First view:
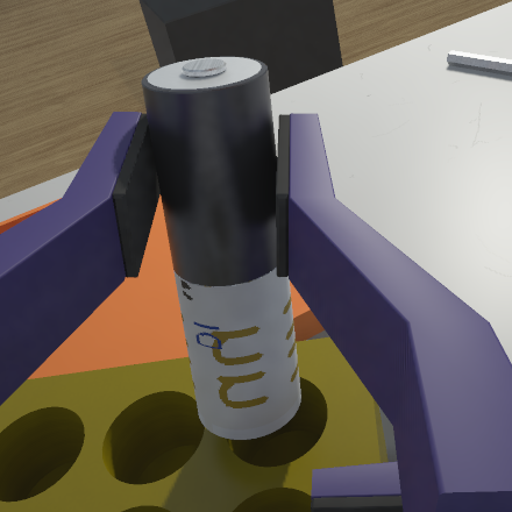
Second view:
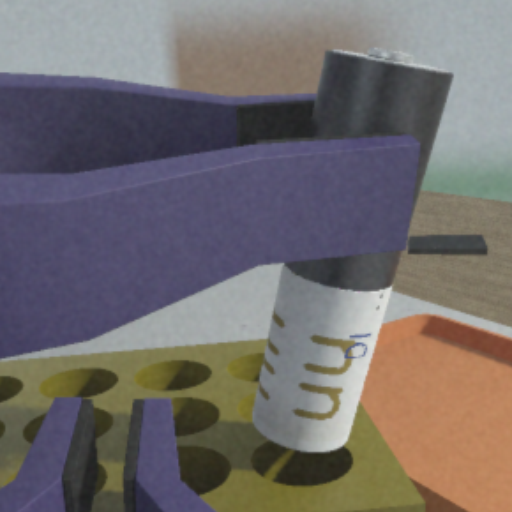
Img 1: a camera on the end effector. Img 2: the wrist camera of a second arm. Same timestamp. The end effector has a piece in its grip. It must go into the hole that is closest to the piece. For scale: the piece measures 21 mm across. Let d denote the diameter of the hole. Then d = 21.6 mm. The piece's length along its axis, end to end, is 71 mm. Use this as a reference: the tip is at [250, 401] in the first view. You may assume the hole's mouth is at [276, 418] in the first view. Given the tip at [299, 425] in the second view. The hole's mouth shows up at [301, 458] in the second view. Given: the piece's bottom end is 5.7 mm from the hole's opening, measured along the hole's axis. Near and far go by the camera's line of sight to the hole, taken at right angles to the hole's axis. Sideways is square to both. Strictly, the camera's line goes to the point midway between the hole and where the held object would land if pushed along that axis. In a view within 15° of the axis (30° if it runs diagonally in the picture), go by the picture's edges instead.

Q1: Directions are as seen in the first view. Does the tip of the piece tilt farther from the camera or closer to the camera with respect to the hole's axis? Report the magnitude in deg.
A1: Closer, 9 degrees
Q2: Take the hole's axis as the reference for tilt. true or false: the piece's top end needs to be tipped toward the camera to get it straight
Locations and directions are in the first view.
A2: true
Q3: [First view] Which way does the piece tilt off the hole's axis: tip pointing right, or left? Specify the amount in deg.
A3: Left, 8 degrees
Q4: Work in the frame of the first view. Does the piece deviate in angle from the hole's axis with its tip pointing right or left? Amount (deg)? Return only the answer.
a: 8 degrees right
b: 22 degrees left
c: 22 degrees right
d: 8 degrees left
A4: d
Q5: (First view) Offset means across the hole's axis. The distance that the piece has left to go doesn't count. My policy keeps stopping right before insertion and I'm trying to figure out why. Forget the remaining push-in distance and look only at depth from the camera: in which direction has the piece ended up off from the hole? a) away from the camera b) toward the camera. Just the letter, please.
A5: a
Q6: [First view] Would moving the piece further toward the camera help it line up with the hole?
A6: Yes
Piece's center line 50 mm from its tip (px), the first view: [219, 180]
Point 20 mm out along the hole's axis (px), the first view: [256, 354]
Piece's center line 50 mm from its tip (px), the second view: [358, 187]
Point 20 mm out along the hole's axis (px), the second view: [301, 372]
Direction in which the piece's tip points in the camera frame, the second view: [-0.15, 0.84, 0.51]
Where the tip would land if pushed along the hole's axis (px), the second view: [300, 448]
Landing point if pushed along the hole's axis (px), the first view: [255, 418]
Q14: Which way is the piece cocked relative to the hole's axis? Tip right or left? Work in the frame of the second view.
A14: Left
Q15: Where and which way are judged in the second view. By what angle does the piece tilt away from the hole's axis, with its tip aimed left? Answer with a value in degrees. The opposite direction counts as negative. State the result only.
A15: 12
